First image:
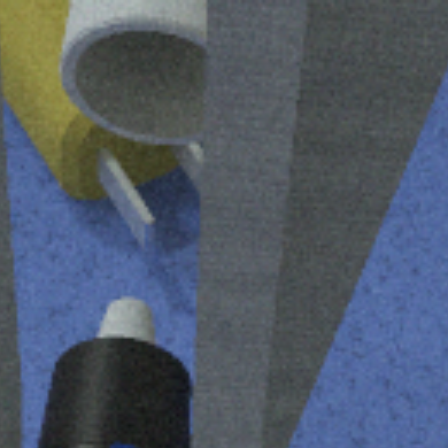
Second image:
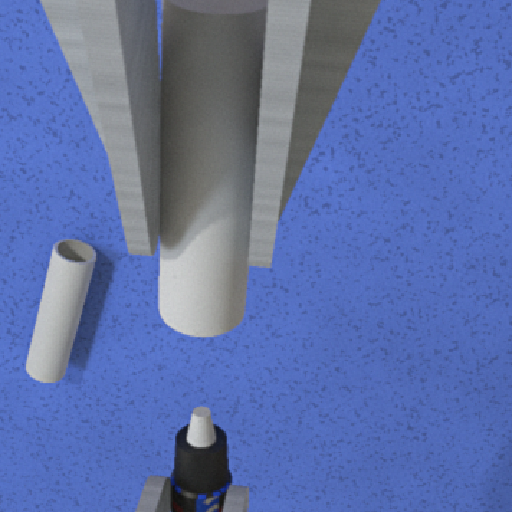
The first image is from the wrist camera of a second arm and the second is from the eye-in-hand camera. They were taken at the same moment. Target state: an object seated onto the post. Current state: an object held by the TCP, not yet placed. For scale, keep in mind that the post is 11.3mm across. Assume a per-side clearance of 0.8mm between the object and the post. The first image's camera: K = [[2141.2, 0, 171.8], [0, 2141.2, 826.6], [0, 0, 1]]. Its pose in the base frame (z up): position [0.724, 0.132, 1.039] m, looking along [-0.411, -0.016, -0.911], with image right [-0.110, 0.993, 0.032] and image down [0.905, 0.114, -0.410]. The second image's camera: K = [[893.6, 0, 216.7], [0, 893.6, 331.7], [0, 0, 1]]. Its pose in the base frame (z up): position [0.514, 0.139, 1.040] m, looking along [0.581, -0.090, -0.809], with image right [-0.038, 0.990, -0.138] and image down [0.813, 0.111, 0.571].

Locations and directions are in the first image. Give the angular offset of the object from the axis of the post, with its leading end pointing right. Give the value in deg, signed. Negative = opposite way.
-3
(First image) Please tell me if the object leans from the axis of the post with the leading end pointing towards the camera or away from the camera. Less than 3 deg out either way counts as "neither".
away
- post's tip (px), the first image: (130, 313)
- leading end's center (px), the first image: (154, 86)
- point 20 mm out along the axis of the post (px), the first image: (152, 113)
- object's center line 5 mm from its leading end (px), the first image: (163, 33)
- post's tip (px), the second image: (201, 411)
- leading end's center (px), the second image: (202, 309)
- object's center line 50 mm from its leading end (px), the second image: (215, 38)
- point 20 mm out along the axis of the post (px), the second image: (202, 323)
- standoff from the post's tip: 22.9 mm
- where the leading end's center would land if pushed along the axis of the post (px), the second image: (201, 411)
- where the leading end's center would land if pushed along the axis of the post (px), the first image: (129, 313)
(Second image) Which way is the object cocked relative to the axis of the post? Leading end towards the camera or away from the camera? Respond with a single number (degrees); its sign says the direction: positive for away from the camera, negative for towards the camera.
+9
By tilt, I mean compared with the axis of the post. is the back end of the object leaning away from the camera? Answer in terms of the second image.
no
